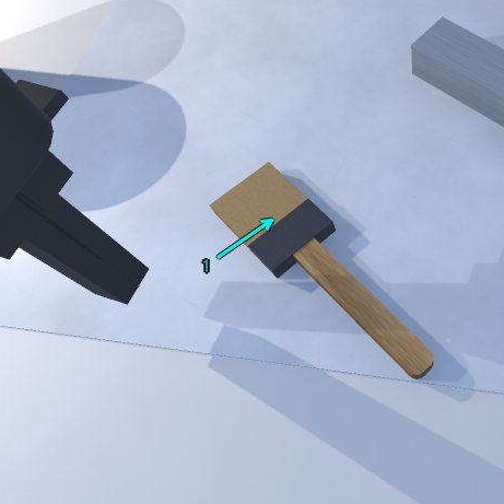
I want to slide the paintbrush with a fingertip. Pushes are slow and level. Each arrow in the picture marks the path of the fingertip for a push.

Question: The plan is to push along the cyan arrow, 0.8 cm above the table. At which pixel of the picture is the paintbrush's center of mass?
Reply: (306, 250)

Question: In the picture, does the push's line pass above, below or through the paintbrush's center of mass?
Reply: Above it

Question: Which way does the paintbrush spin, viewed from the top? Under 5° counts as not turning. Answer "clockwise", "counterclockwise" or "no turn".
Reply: clockwise
